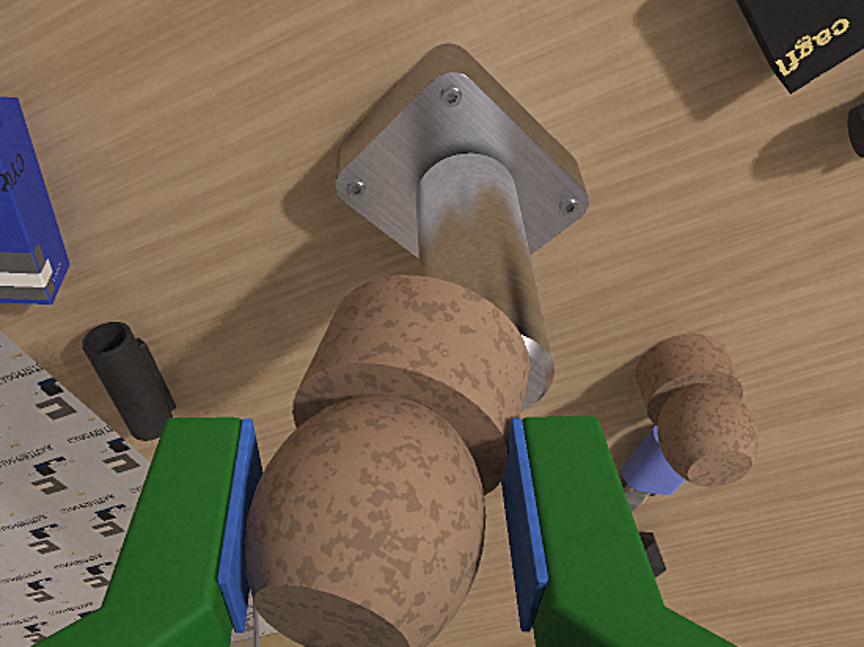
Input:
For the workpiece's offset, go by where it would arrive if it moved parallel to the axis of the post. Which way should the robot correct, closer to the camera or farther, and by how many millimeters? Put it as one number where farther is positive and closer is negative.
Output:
+29.9 mm
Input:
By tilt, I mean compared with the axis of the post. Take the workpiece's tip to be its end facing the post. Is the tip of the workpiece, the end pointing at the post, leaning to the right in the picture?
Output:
Yes
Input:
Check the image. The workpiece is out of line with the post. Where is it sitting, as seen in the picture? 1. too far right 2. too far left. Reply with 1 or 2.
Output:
2
